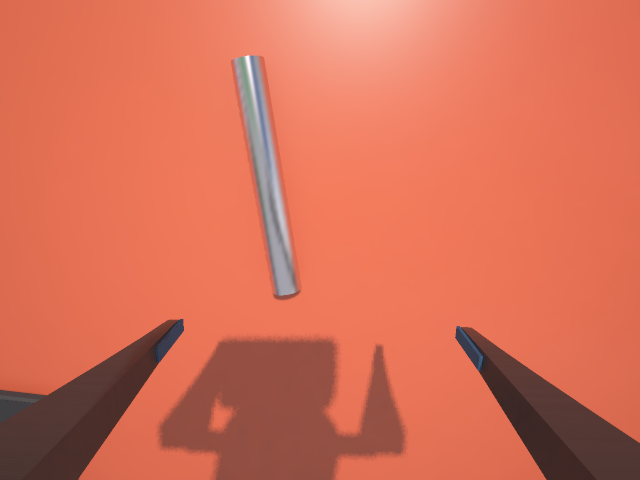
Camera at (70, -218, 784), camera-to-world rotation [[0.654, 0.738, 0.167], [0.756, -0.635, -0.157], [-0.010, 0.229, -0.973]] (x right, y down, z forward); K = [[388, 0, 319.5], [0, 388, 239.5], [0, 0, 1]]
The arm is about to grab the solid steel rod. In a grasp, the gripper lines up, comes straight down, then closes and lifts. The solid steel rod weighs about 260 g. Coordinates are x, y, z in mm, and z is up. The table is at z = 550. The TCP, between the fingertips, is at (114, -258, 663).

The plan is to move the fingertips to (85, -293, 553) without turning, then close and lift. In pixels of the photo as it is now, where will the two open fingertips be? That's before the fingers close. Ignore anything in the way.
(173, 248) and (322, 251)

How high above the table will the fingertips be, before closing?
3 mm

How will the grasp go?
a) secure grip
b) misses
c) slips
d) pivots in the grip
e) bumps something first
a
